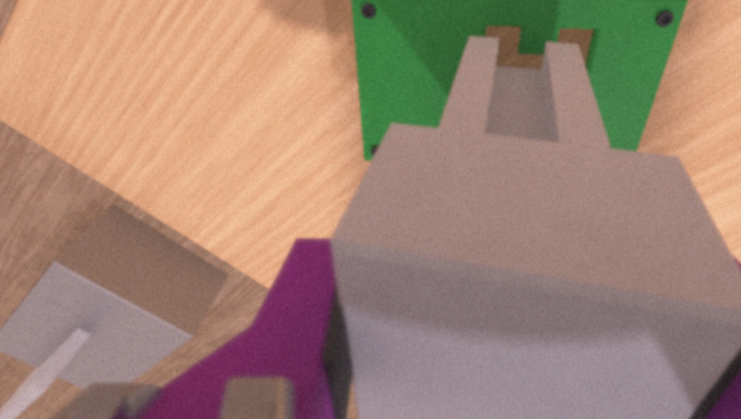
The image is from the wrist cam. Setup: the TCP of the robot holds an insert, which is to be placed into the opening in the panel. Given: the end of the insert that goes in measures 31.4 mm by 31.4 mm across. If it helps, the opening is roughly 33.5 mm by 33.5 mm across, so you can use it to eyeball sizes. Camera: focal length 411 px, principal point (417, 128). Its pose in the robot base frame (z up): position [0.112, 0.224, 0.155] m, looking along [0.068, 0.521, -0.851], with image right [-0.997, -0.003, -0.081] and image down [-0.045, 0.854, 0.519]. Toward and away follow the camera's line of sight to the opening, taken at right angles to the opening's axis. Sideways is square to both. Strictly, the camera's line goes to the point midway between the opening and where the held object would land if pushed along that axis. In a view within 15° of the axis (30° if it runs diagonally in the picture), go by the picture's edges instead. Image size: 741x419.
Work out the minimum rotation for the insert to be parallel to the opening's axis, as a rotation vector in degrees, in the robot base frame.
[0, -8, 0]
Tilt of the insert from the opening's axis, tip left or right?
Right
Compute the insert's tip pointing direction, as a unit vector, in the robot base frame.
[-0.14, -0.01, -0.99]
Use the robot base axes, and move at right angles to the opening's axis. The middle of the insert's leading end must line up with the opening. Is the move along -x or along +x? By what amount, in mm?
6.5 mm -x
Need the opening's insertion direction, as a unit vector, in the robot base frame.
[0.00, 0.00, -1.00]
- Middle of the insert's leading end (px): (515, 88)
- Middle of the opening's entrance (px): (533, 78)
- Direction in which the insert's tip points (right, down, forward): [0.22, -0.51, 0.83]
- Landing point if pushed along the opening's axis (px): (513, 78)
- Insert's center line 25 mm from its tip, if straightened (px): (527, 129)
